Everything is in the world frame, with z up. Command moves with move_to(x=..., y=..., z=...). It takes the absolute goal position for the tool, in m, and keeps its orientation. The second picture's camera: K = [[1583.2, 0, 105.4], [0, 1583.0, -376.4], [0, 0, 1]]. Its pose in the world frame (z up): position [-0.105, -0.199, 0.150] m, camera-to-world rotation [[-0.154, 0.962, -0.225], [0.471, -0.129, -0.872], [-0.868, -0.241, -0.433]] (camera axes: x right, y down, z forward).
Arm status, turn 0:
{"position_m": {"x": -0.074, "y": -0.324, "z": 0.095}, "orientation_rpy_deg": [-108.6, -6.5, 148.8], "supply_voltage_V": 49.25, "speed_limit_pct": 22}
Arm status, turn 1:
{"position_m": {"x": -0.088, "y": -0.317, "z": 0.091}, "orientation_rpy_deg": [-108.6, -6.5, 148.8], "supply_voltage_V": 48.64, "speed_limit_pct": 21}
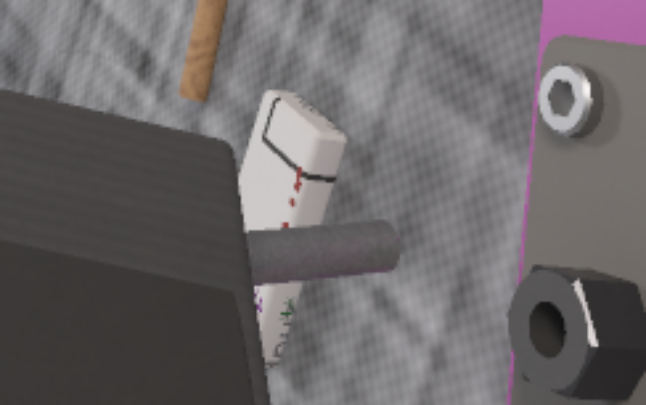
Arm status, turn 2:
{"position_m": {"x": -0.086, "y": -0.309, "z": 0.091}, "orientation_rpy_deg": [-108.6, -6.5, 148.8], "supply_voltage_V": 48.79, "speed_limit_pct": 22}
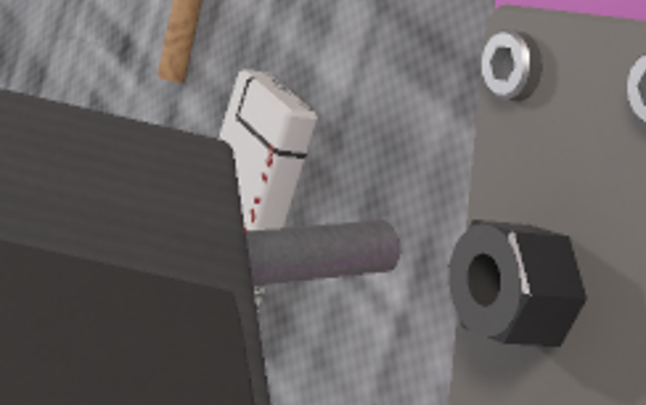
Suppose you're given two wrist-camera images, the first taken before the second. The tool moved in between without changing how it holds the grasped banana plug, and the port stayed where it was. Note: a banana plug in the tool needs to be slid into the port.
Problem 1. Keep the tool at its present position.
move_to(x=-0.086, y=-0.309, z=0.091)
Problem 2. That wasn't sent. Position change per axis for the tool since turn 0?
{"x": -0.012, "y": 0.015, "z": -0.004}
